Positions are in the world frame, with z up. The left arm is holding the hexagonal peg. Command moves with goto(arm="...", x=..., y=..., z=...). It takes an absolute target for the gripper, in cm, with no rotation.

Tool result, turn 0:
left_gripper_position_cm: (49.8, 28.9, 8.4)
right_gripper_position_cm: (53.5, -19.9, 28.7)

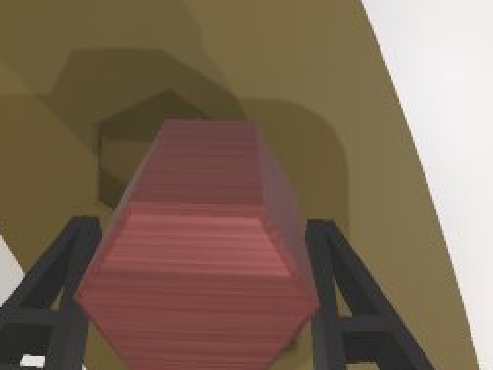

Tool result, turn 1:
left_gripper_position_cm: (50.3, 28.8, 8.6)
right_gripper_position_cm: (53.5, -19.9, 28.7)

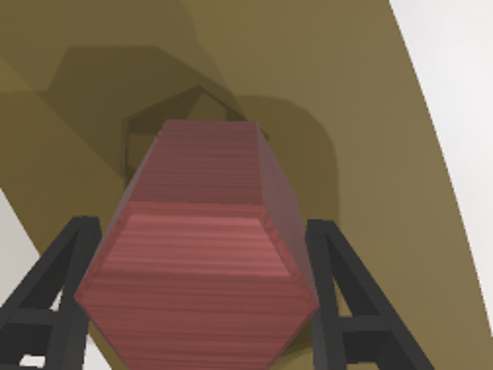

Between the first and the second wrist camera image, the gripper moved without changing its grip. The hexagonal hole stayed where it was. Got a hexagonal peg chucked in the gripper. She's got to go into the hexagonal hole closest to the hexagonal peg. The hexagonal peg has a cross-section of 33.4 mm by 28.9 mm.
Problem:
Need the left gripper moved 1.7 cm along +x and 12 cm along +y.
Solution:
goto(arm="left", x=52.0, y=40.8, z=8.6)
